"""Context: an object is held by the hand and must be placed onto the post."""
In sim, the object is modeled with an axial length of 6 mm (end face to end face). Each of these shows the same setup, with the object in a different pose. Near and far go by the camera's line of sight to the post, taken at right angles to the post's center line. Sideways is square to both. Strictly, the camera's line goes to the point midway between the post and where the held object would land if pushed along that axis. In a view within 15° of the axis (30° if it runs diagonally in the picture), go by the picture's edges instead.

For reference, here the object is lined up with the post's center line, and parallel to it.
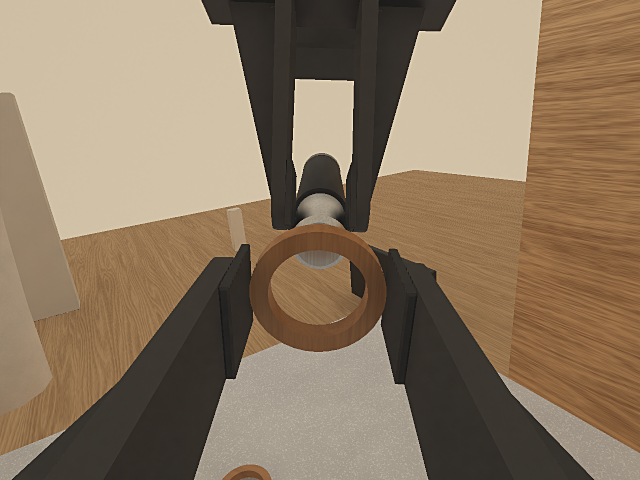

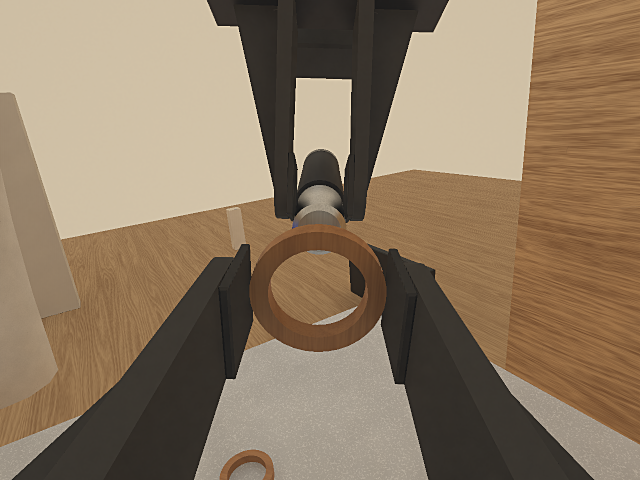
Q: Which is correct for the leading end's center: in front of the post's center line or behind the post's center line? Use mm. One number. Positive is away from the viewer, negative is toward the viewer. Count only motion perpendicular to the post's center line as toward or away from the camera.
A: +0.9
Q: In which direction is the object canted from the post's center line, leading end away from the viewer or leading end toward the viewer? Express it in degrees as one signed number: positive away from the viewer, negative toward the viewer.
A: 0
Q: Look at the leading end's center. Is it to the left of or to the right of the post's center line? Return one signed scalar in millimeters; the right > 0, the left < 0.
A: +0.1
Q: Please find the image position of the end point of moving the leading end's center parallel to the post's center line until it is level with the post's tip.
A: (319, 233)
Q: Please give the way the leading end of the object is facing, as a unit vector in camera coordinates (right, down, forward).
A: [0.01, -0.37, 0.93]
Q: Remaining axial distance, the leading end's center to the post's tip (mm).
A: 38.7 mm

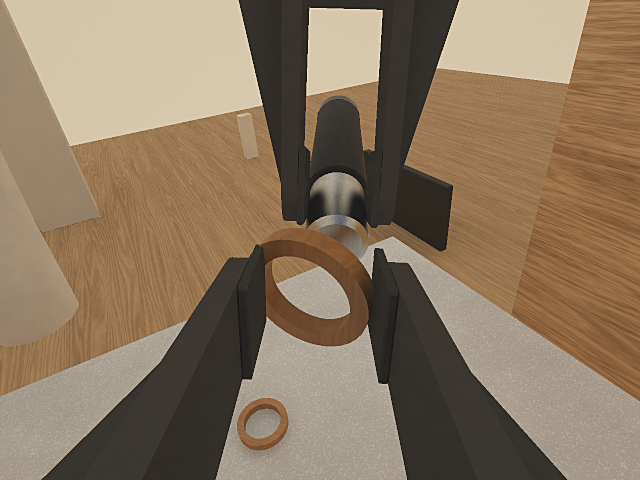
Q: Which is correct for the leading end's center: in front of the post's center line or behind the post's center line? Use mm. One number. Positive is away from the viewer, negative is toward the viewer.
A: +0.4
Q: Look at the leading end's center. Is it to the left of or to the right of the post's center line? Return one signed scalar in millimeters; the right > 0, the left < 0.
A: -6.0
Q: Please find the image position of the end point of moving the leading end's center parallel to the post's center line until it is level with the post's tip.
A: (316, 246)
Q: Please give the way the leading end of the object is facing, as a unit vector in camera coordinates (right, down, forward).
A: [0.41, -0.53, 0.74]
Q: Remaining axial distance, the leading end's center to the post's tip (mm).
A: 16.7 mm

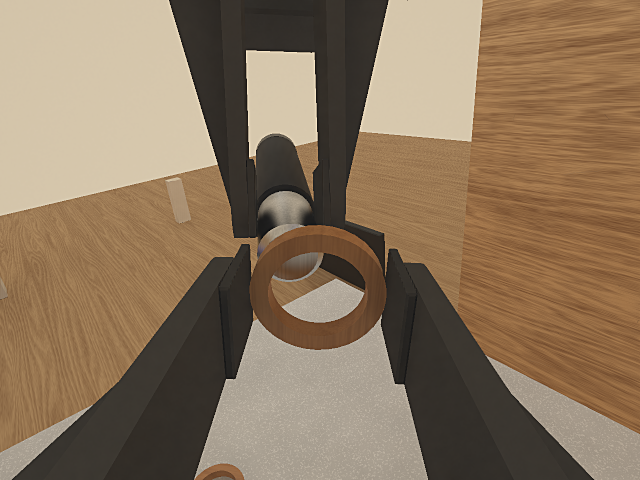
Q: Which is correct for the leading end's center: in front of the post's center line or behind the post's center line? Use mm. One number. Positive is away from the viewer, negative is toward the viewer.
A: +2.2
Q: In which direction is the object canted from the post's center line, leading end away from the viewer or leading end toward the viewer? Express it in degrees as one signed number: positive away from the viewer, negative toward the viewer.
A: +3
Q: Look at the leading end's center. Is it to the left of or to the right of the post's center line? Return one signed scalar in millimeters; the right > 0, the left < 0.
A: +6.1
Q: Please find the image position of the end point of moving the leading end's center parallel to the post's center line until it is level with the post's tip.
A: (312, 259)
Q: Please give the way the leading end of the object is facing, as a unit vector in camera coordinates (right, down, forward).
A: [0.02, -0.43, 0.90]
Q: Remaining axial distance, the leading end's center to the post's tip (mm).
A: 13.4 mm

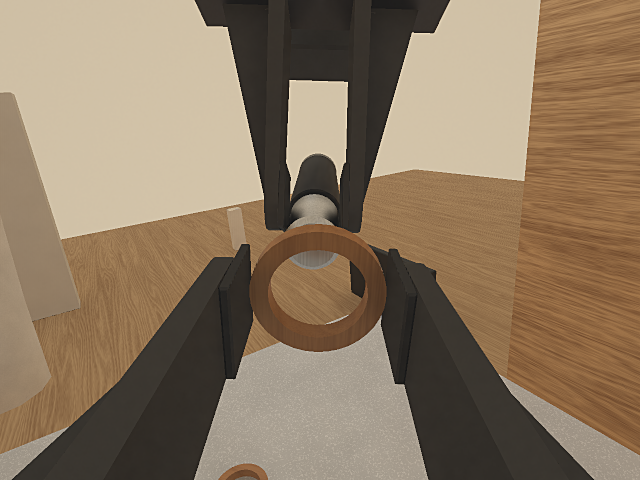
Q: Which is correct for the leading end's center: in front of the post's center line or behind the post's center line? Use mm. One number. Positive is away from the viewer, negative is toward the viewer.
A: -0.8
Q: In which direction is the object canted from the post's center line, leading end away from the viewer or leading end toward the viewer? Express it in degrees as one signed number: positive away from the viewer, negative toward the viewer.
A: 0
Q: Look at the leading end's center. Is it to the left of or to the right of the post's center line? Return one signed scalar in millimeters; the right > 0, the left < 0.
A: +2.5
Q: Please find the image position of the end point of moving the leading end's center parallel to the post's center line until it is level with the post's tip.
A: (319, 244)
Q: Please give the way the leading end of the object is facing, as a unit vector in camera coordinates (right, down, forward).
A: [0.01, -0.37, 0.93]
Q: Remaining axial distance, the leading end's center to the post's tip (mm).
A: 28.9 mm

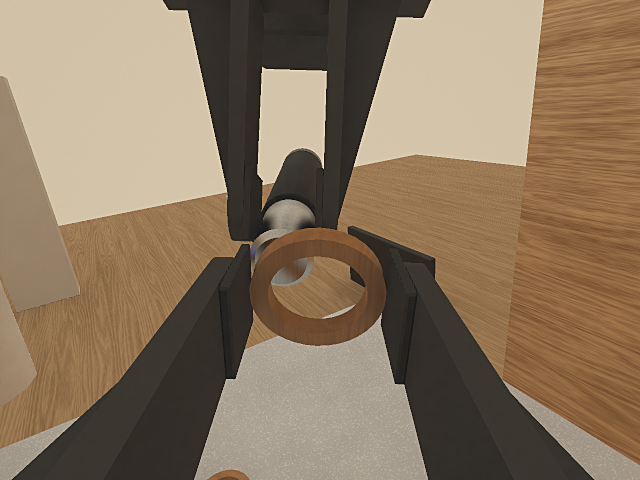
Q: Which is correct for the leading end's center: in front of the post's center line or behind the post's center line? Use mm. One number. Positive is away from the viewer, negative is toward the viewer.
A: -2.4
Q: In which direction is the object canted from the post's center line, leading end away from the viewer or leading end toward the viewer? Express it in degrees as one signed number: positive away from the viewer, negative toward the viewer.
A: -7
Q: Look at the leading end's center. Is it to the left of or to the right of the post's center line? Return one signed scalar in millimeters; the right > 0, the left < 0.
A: +11.5
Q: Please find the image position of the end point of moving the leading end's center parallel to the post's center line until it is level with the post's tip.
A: (319, 259)
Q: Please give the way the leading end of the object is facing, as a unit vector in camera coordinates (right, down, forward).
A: [0.02, -0.52, 0.85]
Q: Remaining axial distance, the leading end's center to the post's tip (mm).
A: 14.4 mm

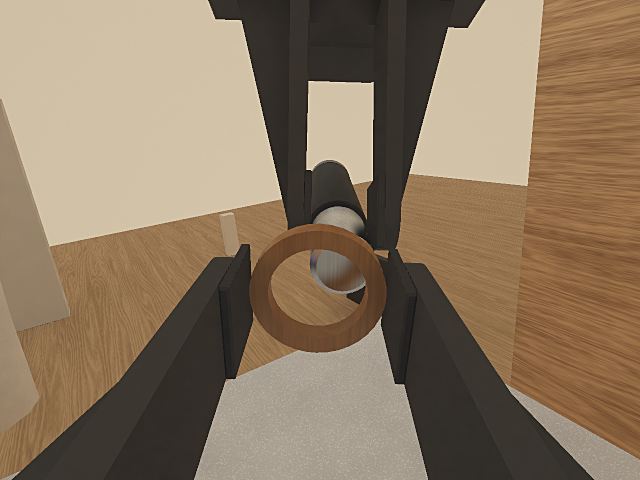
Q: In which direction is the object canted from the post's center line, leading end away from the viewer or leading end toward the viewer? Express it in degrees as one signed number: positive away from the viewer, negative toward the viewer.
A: +1
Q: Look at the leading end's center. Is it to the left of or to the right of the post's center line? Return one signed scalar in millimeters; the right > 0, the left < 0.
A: -7.6
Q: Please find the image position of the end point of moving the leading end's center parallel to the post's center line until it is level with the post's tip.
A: (318, 267)
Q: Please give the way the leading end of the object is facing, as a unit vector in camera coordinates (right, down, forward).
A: [0.02, -0.35, 0.94]
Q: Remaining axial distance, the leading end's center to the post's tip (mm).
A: 10.9 mm

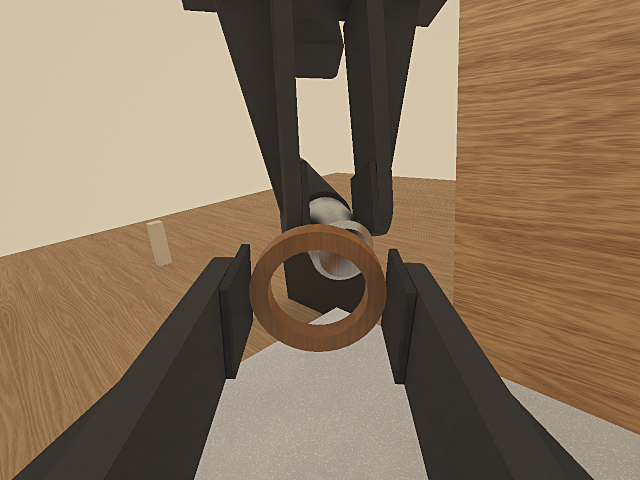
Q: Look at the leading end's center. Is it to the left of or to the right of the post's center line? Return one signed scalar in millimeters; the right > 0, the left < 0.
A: -11.0
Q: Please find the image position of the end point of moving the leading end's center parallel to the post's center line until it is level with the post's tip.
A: (309, 263)
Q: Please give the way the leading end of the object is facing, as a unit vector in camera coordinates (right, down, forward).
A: [0.01, -0.37, 0.93]
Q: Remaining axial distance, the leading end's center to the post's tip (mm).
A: 14.1 mm
